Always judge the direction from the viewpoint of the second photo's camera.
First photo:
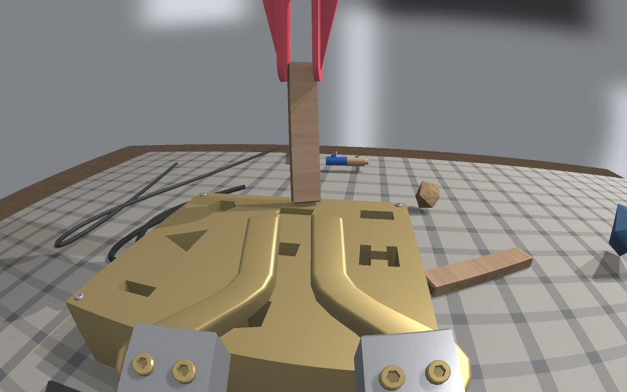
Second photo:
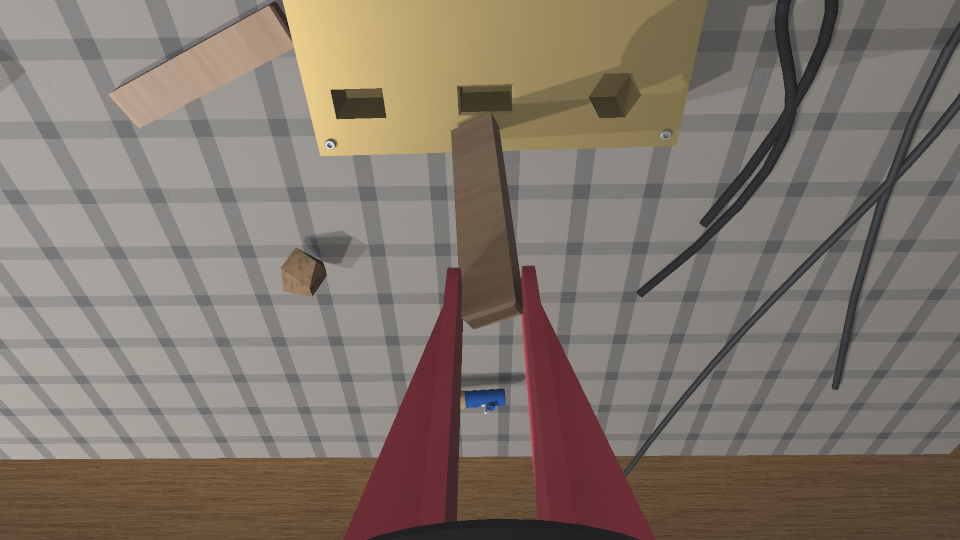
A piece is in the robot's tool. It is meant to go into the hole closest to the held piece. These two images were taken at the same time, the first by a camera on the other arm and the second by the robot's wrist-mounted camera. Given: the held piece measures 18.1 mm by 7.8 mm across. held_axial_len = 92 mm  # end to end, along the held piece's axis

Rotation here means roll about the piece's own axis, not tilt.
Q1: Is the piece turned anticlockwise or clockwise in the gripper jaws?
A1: Anticlockwise
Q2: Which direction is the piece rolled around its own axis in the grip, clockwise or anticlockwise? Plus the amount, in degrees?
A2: Anticlockwise, 24.5 deg
